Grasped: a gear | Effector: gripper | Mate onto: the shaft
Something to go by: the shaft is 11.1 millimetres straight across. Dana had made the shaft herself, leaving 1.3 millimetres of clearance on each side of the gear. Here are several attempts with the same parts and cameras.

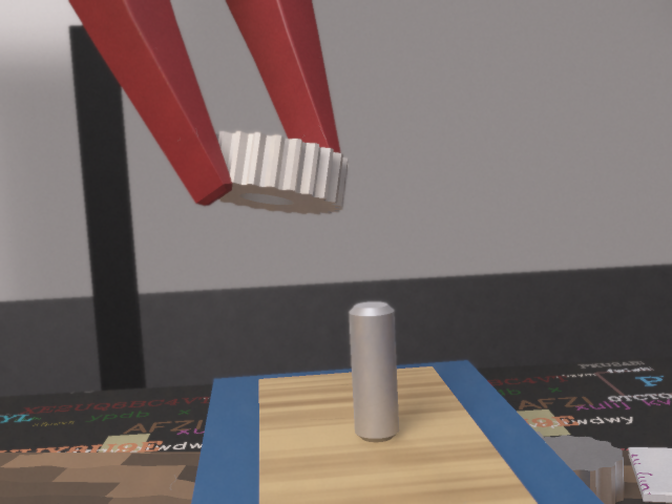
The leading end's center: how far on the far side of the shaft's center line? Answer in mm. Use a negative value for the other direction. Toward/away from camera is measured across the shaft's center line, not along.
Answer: +11.5
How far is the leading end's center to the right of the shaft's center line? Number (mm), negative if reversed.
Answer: -24.5
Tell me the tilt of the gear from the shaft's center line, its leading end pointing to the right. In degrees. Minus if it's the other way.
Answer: -10
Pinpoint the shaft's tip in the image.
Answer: x=371, y=304

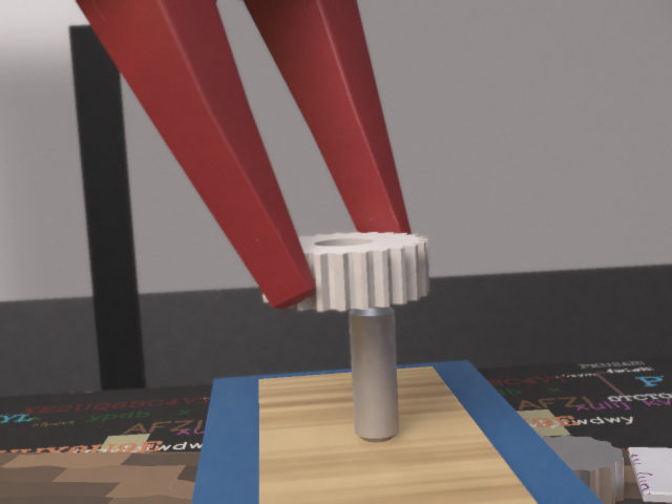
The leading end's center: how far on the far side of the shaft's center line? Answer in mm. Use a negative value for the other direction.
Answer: -8.2
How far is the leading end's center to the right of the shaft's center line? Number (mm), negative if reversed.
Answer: -5.8
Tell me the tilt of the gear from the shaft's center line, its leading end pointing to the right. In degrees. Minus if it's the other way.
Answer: 0
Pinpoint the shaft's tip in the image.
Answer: x=371, y=304

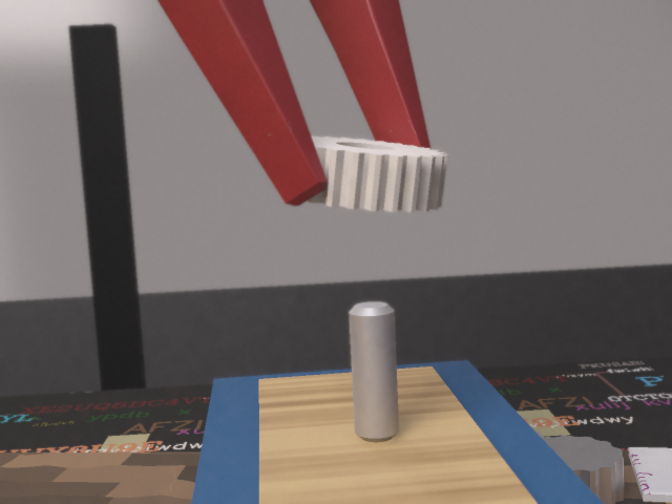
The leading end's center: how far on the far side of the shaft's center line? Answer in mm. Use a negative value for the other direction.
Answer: -2.2
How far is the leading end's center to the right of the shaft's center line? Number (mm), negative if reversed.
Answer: -1.5
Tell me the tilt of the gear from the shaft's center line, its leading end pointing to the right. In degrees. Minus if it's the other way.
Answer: -8
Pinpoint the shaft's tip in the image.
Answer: x=371, y=304

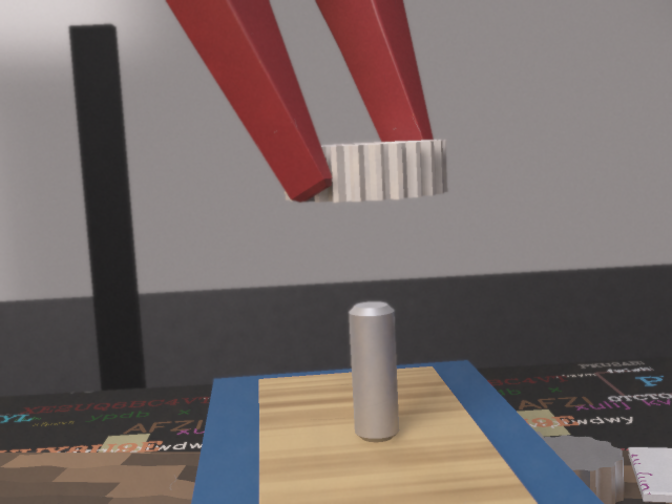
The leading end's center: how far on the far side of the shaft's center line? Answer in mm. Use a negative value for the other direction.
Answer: 0.0
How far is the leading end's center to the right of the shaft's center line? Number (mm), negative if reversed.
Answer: 0.0
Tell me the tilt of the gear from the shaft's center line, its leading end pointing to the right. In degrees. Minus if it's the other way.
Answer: 0
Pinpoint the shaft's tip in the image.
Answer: x=371, y=304

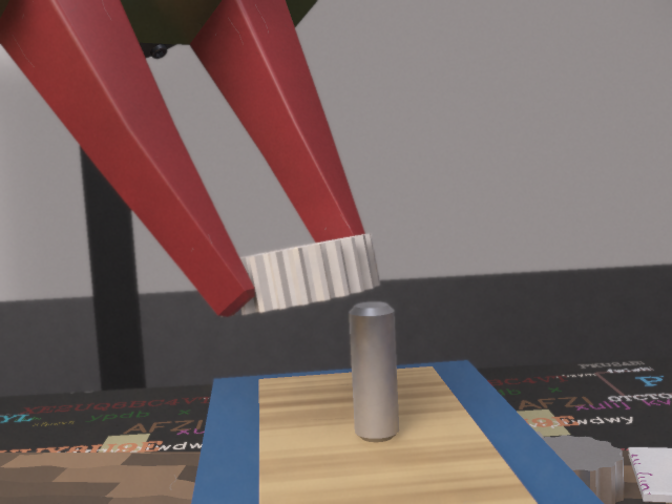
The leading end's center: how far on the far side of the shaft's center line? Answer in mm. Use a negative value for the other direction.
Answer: -6.3
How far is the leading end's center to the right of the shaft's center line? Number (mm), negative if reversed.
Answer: -17.0
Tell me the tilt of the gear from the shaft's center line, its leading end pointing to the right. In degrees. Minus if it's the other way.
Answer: +8
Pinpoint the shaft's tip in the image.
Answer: x=371, y=304

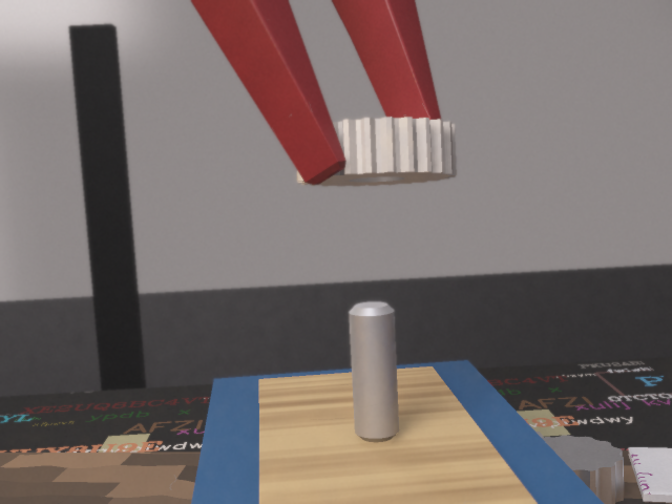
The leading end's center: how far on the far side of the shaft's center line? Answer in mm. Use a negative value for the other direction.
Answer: +4.5
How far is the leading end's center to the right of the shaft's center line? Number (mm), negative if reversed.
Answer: +2.7
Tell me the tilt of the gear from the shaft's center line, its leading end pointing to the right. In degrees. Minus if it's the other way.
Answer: 0
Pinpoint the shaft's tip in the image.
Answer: x=371, y=304

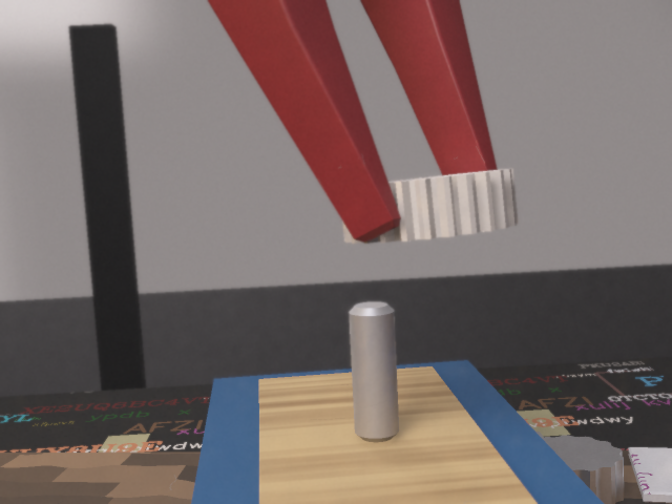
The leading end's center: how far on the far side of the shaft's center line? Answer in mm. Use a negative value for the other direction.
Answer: -13.2
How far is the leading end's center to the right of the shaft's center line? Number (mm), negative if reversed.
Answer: +14.5
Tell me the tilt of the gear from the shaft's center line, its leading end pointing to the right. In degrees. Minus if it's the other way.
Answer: +4
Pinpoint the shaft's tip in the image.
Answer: x=371, y=304

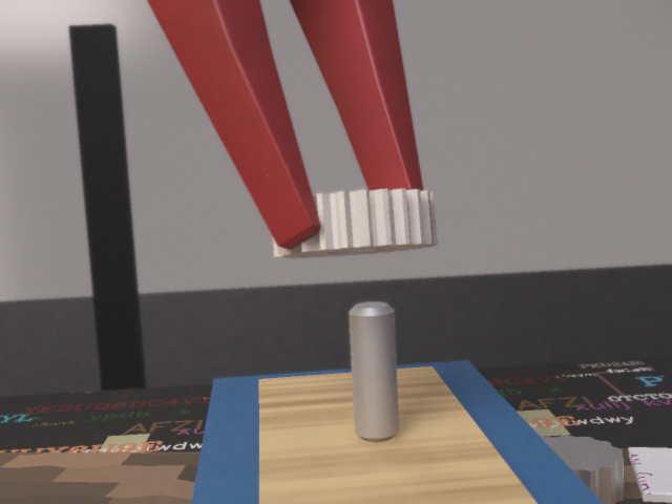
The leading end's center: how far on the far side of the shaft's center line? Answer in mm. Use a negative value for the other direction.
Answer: -4.1
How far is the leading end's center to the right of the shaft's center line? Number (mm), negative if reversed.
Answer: -3.2
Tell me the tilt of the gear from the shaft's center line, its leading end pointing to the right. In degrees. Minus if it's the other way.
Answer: +2
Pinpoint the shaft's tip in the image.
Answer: x=371, y=304
